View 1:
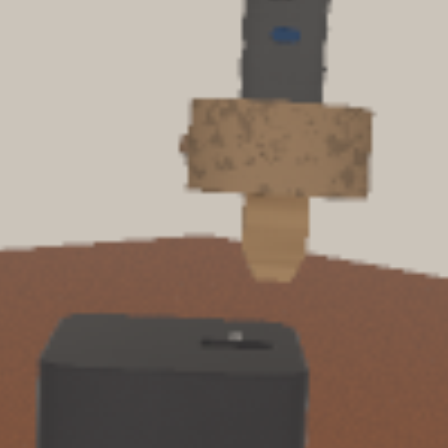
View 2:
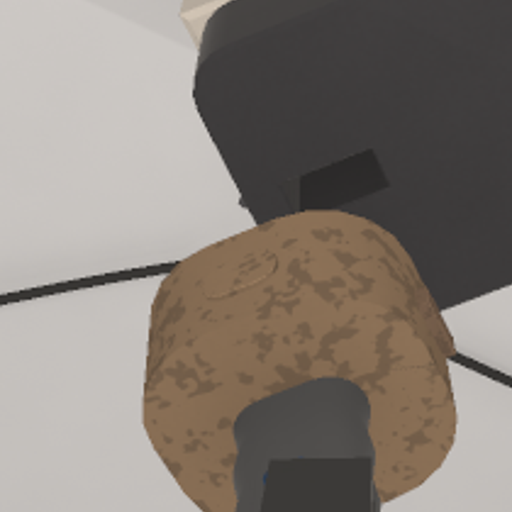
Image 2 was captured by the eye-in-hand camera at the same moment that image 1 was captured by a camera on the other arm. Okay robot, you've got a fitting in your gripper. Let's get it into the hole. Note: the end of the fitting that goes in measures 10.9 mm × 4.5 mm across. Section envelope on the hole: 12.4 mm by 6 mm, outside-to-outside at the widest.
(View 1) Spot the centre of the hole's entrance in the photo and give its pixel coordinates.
(236, 344)
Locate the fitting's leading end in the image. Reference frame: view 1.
(272, 280)
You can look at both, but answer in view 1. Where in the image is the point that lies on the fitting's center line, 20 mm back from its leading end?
(278, 160)
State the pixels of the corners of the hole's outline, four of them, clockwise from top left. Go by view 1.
(199, 339), (271, 342), (273, 349), (199, 346)
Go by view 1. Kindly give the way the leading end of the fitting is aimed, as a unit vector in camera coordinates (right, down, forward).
[-0.05, 0.99, 0.16]
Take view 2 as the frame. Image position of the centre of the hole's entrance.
(335, 186)
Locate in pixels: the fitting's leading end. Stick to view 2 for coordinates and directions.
(293, 250)
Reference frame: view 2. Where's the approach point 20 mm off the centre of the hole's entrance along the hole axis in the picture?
(337, 272)
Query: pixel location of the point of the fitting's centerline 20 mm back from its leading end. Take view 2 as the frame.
(299, 363)
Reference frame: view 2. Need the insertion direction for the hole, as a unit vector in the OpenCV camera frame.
[-0.06, -0.36, 0.93]
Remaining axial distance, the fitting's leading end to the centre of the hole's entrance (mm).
11 mm
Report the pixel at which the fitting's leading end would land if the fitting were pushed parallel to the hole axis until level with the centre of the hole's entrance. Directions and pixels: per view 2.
(294, 203)
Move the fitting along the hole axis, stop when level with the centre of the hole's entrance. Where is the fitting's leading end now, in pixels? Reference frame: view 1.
(269, 345)
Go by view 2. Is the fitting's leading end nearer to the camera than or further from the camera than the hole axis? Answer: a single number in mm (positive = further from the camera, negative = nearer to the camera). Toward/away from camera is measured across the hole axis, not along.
+2
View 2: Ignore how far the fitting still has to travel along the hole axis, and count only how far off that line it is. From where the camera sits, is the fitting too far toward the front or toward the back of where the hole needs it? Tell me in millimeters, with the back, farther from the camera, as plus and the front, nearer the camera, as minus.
+2 mm
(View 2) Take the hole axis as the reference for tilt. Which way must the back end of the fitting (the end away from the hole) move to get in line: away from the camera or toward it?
Toward it
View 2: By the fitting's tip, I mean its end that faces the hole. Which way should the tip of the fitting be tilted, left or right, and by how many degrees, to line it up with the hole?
Right, 2 degrees
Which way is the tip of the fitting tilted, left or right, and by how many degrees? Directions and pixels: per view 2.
Left, 2 degrees
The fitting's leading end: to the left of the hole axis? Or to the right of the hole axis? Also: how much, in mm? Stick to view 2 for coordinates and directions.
Left, 5 mm
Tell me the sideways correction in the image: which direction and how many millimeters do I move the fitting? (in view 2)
Right, 5 mm
